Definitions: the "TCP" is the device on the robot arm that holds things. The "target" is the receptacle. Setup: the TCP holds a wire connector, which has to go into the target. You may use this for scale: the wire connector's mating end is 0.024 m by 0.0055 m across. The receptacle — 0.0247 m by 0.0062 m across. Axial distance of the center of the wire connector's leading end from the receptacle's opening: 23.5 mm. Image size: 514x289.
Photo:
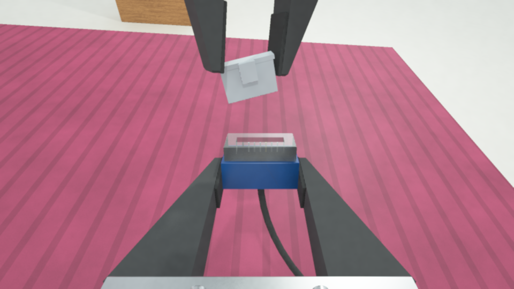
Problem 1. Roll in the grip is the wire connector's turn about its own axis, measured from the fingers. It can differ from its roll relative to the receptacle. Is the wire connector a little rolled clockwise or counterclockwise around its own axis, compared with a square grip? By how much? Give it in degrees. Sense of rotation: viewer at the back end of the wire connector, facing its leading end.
Clockwise, 14°
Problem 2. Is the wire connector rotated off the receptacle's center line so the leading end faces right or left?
Right
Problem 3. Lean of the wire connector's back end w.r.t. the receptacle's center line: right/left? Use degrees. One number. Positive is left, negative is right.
10
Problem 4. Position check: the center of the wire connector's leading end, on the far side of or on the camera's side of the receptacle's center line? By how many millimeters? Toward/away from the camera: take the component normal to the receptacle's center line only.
0 mm
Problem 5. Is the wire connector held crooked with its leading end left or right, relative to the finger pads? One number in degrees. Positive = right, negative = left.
21
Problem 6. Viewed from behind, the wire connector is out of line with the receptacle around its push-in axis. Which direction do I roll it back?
Clockwise
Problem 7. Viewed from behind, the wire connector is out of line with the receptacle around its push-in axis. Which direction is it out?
Counterclockwise
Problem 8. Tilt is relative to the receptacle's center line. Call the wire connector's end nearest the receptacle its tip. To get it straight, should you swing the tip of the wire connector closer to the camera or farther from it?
closer
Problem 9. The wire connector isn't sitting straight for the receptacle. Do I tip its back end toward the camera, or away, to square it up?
Away
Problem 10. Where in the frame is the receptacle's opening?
(260, 139)
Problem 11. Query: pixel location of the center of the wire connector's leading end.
(252, 95)
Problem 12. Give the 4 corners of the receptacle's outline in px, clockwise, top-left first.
(236, 137), (283, 137), (284, 142), (235, 142)
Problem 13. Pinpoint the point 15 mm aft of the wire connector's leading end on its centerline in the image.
(245, 65)
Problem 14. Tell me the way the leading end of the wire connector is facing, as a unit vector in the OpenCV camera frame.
[0.17, 0.81, 0.56]
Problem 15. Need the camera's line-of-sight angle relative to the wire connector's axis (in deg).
66°
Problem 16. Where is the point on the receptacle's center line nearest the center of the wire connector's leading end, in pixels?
(260, 95)
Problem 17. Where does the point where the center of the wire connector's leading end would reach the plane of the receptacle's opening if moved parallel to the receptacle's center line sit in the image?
(253, 140)
